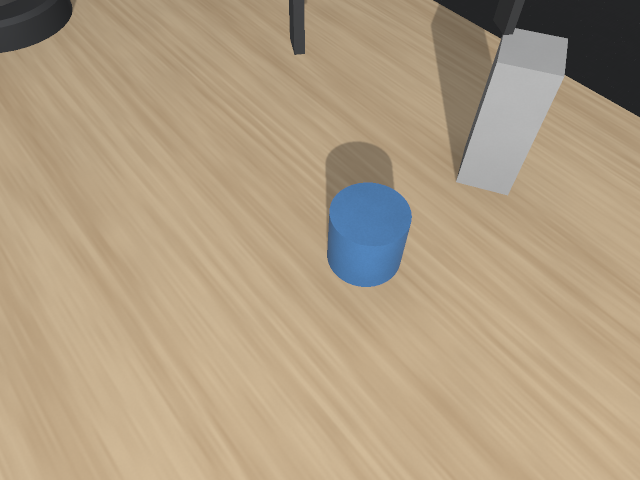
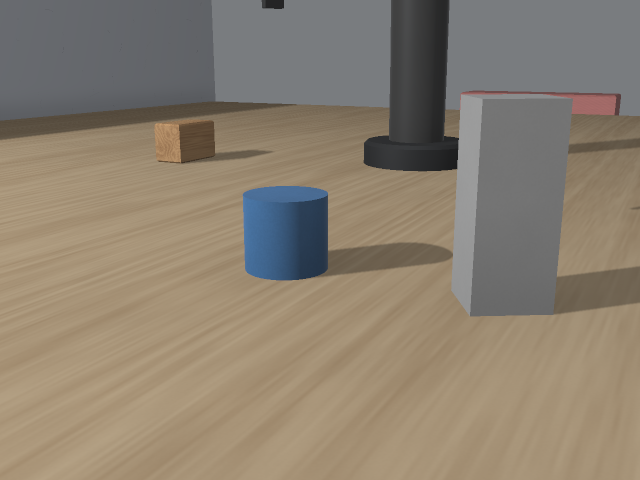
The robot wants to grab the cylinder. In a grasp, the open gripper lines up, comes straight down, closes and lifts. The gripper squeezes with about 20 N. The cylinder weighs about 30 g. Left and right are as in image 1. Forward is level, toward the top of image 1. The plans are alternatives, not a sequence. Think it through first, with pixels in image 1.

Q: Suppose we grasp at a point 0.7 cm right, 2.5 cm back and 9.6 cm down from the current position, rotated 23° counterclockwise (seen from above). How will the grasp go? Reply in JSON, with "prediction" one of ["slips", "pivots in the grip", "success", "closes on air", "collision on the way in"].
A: Open fingertips: (329, 296) and (446, 227)
Their height above the table: 1.4 cm
Way in: clear.
The fingers overlap it by 1.9 cm from their tips.
They meet a corner or a slope.
That's too steep for friction to hold.
Answer: {"prediction": "slips"}

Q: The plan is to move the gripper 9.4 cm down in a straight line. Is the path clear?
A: Path of the gripper's tip: (402, 36) to (373, 214)
Height above the table: 11.0 cm to 1.6 cm
Nothing is in the way.
Answer: Yes.

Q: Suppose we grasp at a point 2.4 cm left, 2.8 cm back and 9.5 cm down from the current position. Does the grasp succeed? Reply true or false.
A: Open fingertips: (249, 274) and (397, 252)
Their height above the table: 1.5 cm
Way in: a finger hits the cylinder at (405, 233).
Answer: false

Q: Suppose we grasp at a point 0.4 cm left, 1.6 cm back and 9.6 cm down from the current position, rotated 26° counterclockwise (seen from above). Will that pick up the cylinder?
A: Open fingertips: (307, 280) and (420, 211)
Their height above the table: 1.4 cm
Way in: clear.
The fingers overlap it by 1.9 cm from their tips.
Width at the pads: 3.5 cm
Once gripped, the pads press on it head-on.
Weight: about 30 g
Center of mass: (367, 235), 0.3 cm horizontally from the middle of where it's gripped
The pads can hold that.
Answer: Yes.

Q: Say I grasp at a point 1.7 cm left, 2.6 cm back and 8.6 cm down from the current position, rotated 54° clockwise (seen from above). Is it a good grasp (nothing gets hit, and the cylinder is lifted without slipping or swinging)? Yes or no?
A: Open fingertips: (284, 207) and (401, 294)
Their height above the table: 2.4 cm
Way in: clear.
The fingers overlap it by 0.9 cm from their tips.
They meet a corner or a slope.
That's too steep for friction to hold.
Answer: No

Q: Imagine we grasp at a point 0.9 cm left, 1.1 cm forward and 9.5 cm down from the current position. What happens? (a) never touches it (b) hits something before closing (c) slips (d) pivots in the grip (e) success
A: Open fingertips: (285, 206) and (419, 189)
Their height above the table: 1.5 cm
Way in: clear.
Between the pads: nothing. They close 0.2 cm to the side of it.
Answer: a
